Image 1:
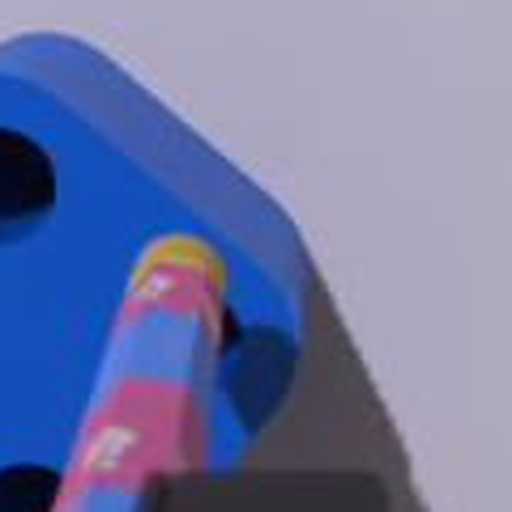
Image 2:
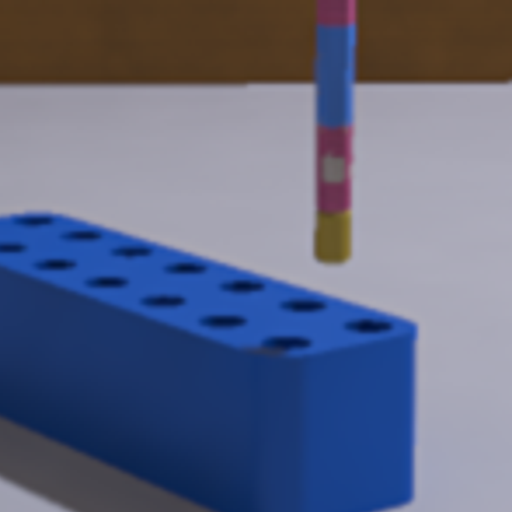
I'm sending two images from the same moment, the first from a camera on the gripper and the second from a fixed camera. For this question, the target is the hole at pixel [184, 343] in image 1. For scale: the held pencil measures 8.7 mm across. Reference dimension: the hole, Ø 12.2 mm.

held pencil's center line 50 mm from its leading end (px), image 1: [149, 412]
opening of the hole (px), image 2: [286, 342]
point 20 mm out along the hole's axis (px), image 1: [169, 392]
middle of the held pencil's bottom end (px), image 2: [332, 260]
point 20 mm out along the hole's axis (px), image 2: [286, 259]
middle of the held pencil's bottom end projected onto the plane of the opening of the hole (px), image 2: [332, 346]

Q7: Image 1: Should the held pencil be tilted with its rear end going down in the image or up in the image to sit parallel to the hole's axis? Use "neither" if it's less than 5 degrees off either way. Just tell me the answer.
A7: neither
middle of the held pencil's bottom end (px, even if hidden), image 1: [179, 278]
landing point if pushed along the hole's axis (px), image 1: [194, 238]

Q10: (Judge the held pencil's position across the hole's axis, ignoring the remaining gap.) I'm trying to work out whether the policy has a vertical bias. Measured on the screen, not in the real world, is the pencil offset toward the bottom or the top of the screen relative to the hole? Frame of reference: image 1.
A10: Top
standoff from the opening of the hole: 20.5 mm
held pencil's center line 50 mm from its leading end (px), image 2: [335, 45]
